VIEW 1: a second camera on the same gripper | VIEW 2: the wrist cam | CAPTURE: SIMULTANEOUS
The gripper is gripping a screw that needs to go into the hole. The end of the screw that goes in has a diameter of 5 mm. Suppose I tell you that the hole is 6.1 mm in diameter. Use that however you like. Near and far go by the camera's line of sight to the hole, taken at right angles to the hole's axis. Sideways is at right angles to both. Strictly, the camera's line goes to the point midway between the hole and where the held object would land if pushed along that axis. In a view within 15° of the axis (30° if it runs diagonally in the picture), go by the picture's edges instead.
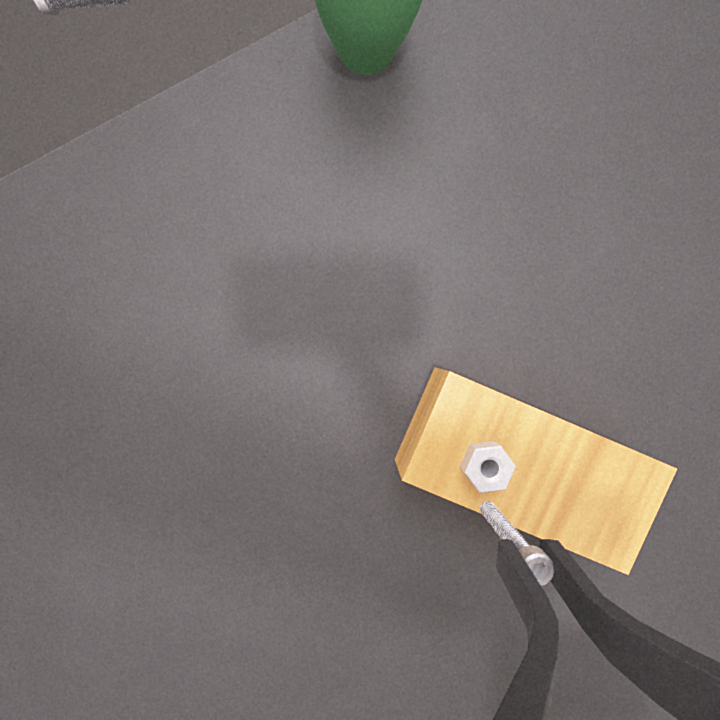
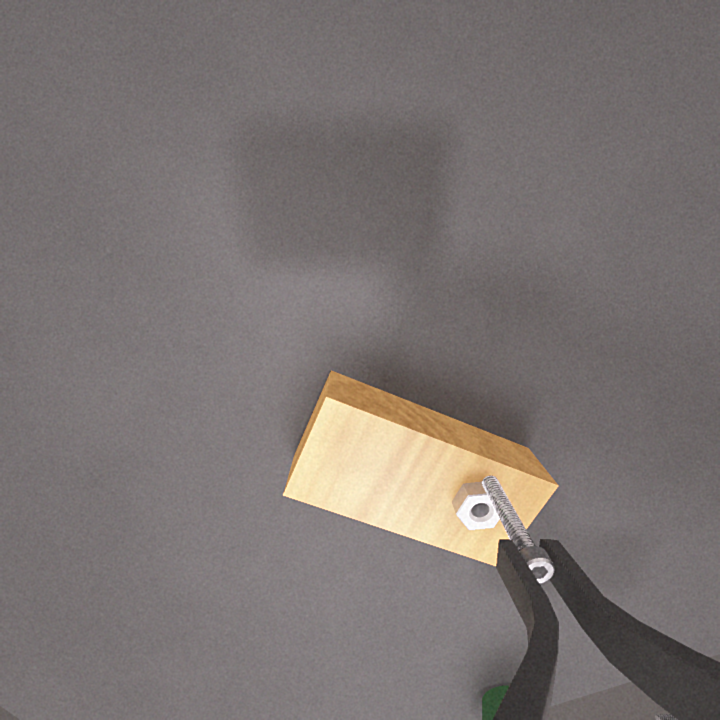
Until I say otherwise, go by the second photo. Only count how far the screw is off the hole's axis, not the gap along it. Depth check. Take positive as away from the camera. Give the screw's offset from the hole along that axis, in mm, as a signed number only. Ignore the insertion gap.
-10
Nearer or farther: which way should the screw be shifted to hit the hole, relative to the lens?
Farther
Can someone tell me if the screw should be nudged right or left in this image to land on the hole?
It should be nudged left.
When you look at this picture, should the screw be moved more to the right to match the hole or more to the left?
left
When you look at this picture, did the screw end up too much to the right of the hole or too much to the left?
right
